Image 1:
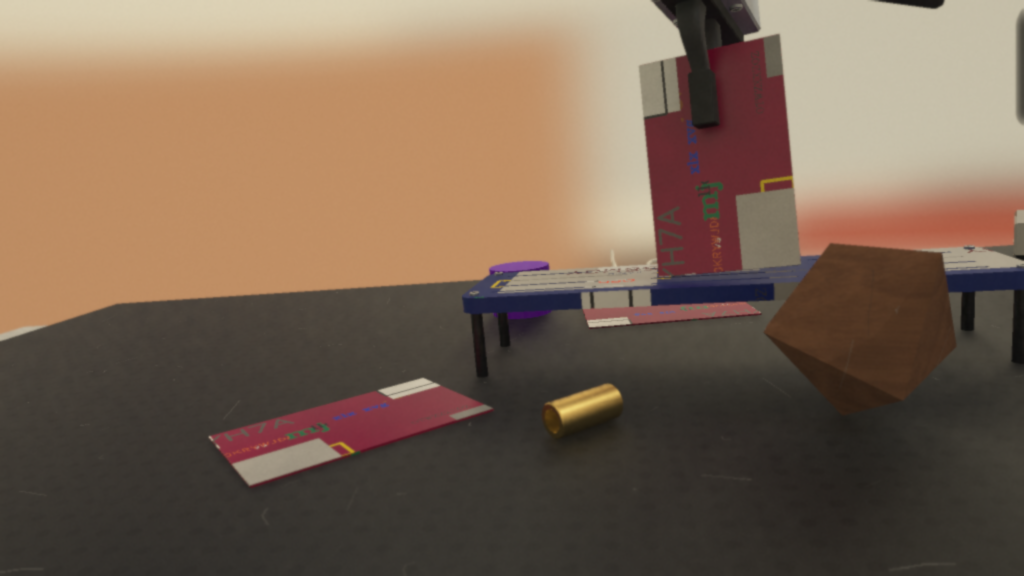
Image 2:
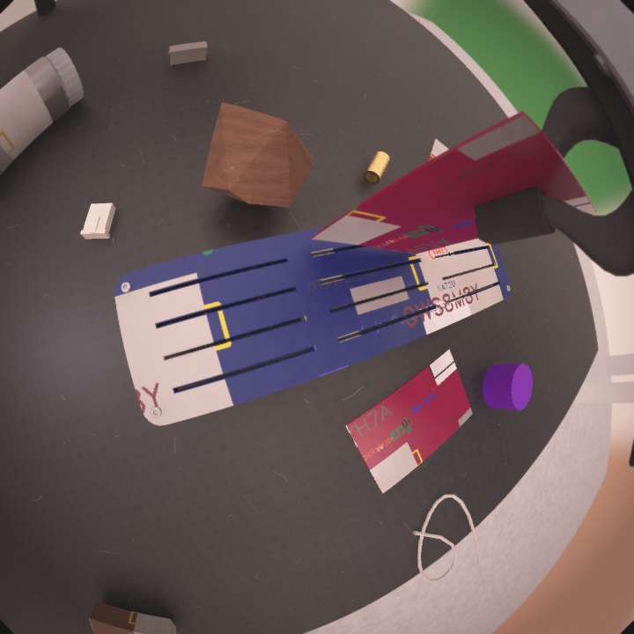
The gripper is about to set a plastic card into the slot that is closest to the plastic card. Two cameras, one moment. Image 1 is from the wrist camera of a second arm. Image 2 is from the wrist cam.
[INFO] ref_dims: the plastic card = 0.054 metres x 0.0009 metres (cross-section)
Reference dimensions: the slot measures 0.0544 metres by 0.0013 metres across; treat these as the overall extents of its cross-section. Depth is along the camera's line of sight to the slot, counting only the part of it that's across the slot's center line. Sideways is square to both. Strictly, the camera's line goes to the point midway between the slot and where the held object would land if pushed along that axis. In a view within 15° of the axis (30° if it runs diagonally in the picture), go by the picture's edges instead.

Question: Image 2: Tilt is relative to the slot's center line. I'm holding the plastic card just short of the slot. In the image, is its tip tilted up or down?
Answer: Up

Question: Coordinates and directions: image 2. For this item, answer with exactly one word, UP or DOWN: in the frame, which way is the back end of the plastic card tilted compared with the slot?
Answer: DOWN

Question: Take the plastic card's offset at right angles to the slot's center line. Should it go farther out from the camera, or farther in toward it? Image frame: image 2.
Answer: Farther out from the camera, 2.3 mm.

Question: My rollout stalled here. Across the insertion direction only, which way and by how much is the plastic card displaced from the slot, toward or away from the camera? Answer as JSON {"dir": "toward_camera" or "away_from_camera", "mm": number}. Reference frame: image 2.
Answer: {"dir": "toward_camera", "mm": 2.3}

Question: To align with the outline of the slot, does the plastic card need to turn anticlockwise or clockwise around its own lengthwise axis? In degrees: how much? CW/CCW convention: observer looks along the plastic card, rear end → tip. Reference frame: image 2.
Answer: anticlockwise, 15°

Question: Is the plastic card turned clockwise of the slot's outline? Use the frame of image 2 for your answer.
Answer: Yes.

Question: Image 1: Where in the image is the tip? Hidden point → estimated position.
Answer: (726, 271)

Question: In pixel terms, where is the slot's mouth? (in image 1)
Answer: (722, 280)

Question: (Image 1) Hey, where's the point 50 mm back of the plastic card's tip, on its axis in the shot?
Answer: (714, 143)

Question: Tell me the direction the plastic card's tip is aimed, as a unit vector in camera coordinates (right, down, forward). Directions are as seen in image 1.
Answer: [0.10, 1.00, 0.01]

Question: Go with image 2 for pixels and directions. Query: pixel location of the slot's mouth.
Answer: (368, 244)

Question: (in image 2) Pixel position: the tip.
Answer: (369, 245)

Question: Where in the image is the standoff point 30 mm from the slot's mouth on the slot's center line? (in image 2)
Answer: (406, 213)

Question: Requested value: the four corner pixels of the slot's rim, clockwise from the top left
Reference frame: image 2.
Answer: (314, 252), (410, 236), (411, 239), (315, 255)

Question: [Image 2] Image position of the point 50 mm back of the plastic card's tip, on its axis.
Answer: (461, 211)

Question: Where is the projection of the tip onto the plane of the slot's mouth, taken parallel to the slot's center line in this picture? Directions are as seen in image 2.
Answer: (366, 248)

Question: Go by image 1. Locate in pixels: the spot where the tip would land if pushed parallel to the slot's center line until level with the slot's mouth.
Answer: (727, 279)

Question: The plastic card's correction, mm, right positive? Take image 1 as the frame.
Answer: -1.7 mm

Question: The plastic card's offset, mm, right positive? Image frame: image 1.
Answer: 1.7 mm

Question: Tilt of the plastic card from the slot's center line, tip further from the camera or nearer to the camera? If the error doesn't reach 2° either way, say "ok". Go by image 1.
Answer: nearer

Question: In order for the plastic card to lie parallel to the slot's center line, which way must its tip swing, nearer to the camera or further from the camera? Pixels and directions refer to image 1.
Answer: further
